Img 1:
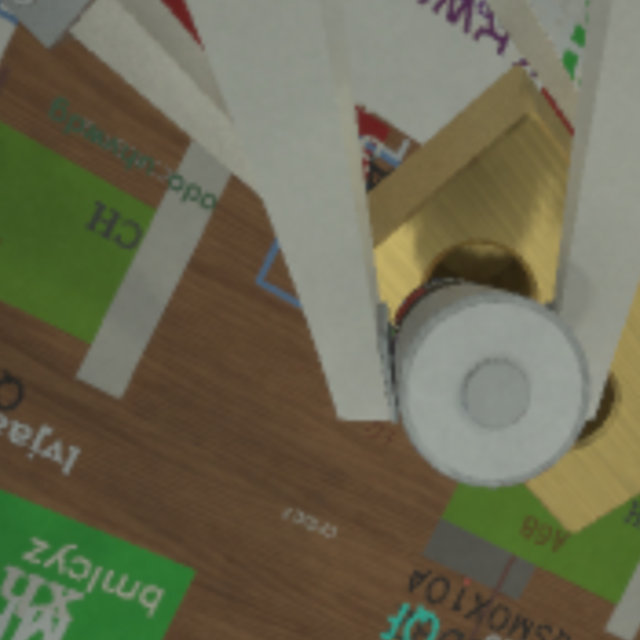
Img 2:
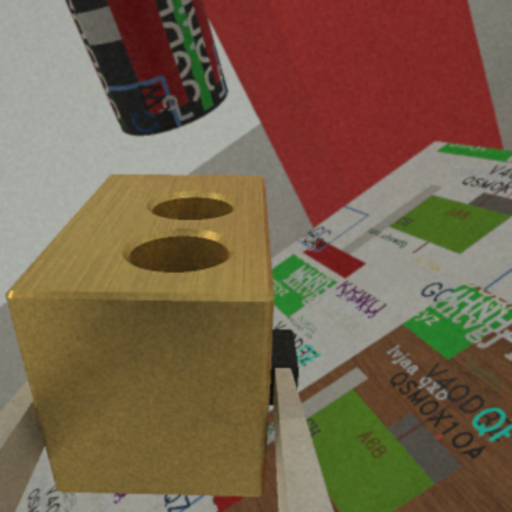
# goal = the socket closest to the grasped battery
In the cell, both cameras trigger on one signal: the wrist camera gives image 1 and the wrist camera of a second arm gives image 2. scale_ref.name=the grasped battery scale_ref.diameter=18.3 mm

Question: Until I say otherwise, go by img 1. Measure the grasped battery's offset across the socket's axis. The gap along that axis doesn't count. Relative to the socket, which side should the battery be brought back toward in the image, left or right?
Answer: Right
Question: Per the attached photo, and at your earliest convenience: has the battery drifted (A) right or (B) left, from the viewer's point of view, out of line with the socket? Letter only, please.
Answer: B
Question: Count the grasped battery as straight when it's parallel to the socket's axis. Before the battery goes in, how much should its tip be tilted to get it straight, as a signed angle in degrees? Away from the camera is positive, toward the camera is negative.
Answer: -19°
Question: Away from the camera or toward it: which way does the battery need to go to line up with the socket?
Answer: away
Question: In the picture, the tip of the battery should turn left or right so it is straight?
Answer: right
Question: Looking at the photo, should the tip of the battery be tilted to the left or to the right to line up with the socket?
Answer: To the right.
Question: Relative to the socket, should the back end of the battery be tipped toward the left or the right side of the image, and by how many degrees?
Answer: Toward the left side, 5 degrees
